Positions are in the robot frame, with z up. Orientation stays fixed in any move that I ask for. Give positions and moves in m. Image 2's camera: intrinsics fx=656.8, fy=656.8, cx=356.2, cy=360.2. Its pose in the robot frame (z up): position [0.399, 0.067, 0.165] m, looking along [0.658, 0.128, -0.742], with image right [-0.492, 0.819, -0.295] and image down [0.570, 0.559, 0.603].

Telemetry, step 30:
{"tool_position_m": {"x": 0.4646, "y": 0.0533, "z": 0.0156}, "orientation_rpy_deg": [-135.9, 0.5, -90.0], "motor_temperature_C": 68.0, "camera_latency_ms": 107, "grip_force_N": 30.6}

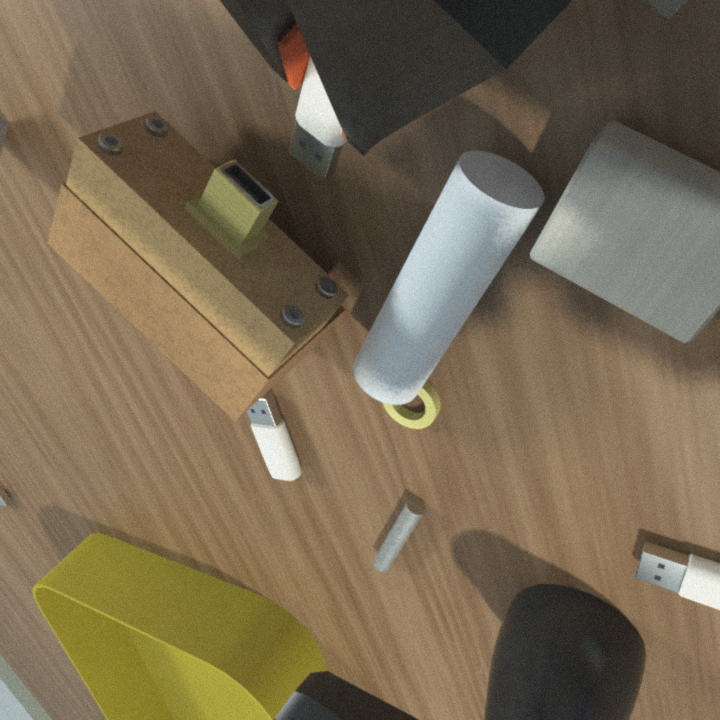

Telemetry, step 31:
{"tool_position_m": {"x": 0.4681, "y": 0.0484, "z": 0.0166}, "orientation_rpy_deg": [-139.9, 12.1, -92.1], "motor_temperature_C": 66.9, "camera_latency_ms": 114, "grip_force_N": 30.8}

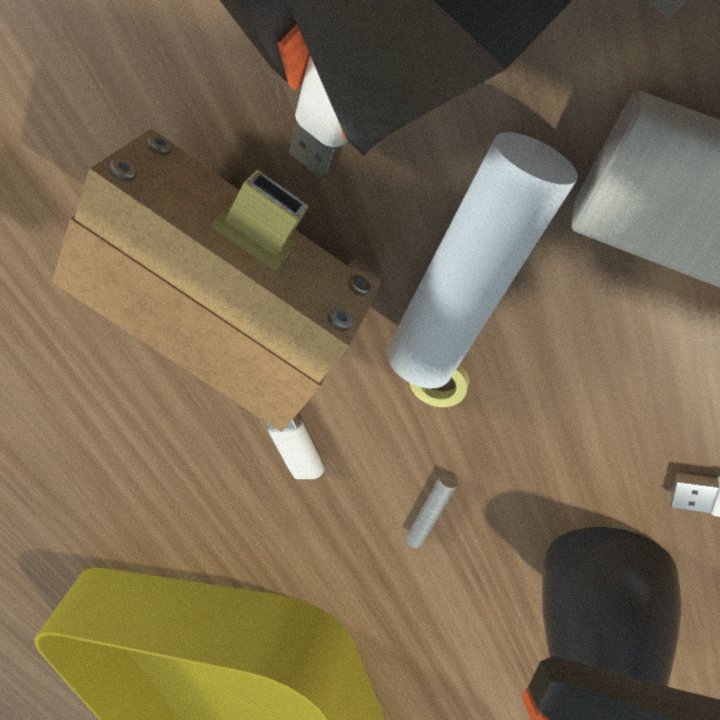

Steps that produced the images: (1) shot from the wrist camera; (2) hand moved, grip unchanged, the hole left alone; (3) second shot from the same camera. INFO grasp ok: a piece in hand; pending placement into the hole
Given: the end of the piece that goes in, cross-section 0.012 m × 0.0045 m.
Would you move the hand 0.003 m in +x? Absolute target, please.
{"x": 0.4711, "y": 0.0484, "z": 0.0166}
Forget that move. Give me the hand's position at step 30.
{"x": 0.4646, "y": 0.0533, "z": 0.0156}
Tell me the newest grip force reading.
30.8 N
